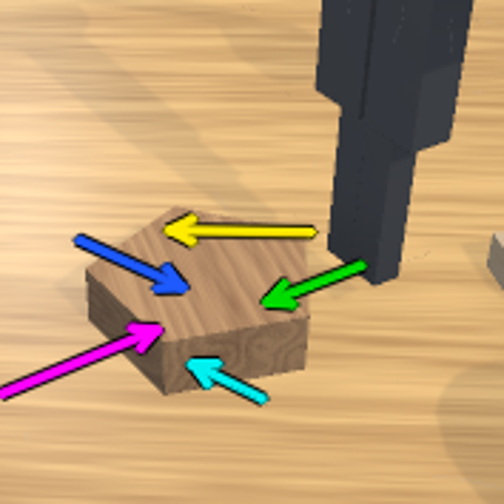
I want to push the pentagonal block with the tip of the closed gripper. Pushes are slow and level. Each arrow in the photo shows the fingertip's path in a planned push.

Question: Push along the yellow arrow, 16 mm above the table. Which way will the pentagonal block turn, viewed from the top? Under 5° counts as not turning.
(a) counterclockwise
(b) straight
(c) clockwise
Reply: a
